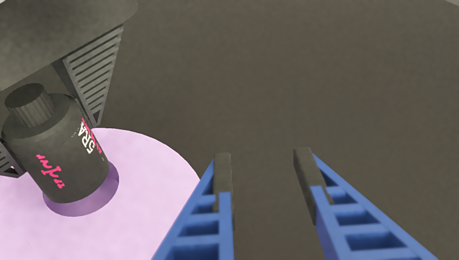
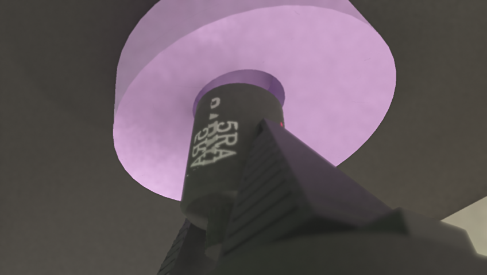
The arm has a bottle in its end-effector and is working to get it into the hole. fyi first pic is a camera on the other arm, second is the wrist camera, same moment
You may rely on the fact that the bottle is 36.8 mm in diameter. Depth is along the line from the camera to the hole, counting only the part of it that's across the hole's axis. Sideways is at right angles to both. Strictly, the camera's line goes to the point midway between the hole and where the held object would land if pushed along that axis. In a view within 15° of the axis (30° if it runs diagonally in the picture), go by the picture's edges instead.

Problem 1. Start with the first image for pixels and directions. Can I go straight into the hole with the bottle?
No. Tilt the bottle's back end 8° right and 11° toward the camera, pivoting on its leading end. Then slide it straight in.
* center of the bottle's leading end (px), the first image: (78, 178)
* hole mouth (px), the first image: (81, 184)
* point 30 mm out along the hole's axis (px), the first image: (67, 149)
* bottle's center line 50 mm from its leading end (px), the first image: (33, 109)
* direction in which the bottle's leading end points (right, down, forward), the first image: [0.20, 0.73, 0.66]
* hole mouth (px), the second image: (240, 107)
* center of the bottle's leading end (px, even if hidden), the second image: (239, 113)
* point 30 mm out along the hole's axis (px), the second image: (257, 163)
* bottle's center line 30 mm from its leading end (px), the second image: (237, 172)
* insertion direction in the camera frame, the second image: [-0.24, -0.76, 0.60]
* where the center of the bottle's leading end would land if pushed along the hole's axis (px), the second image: (237, 106)
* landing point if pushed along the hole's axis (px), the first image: (80, 182)
